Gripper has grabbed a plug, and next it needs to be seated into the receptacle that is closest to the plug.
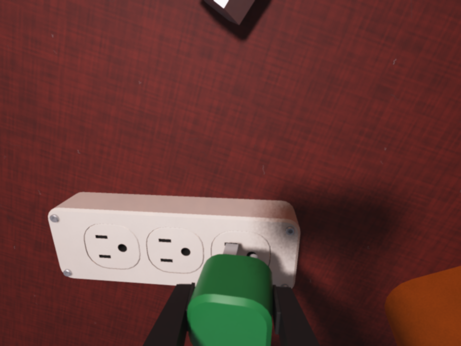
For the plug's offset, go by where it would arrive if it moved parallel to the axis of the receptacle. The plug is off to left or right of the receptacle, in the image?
Right
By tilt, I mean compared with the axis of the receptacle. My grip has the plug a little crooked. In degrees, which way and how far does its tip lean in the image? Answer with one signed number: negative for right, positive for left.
-4°
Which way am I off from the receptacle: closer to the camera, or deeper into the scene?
Closer to the camera.
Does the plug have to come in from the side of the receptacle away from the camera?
No
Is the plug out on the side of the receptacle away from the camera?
No
